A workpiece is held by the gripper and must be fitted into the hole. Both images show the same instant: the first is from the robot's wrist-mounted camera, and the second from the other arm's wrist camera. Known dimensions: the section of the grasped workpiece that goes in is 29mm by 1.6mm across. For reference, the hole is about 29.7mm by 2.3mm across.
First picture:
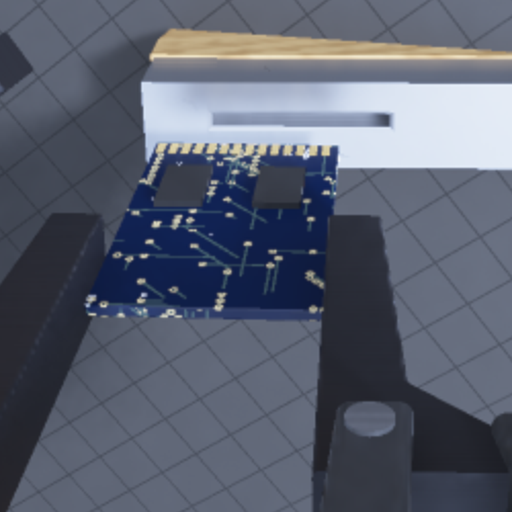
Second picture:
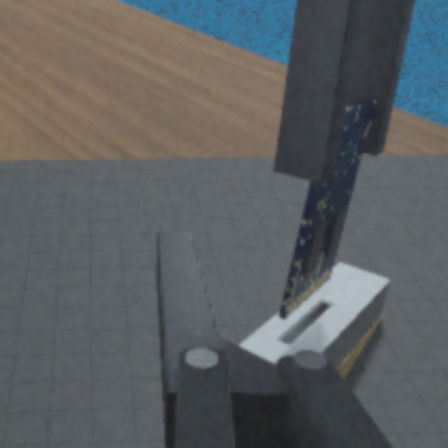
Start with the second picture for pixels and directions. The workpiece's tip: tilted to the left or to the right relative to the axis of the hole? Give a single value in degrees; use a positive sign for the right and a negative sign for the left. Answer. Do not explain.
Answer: -1
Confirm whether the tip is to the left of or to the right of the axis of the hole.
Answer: Left
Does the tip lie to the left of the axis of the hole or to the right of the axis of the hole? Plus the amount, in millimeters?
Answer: Left, 1 mm
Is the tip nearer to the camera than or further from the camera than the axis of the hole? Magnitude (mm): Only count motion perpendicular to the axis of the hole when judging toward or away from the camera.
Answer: Nearer, 8 mm
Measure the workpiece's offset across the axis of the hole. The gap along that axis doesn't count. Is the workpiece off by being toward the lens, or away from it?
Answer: Toward the lens, 8 mm.
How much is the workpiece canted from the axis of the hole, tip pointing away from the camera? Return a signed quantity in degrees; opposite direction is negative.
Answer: 2
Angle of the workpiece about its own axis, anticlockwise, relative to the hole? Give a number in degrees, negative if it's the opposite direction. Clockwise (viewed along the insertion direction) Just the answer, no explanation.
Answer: 0
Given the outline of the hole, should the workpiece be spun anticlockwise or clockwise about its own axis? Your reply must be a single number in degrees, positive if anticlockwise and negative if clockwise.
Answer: 0
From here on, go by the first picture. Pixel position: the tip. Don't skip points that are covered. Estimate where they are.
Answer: (248, 147)
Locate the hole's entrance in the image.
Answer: (300, 121)
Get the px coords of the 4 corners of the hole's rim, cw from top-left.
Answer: (211, 114), (390, 115), (390, 128), (211, 127)
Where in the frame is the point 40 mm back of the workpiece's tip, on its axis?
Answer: (211, 284)
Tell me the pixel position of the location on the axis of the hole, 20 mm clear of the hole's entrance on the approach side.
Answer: (293, 172)
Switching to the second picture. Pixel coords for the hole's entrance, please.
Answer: (307, 320)
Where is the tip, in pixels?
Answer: (305, 297)
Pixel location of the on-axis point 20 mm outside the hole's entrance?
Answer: (323, 246)
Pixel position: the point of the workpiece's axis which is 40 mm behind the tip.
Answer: (345, 135)
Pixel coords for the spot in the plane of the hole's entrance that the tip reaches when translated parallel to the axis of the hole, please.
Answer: (298, 332)
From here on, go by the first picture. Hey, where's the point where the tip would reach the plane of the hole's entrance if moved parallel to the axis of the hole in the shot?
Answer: (253, 125)
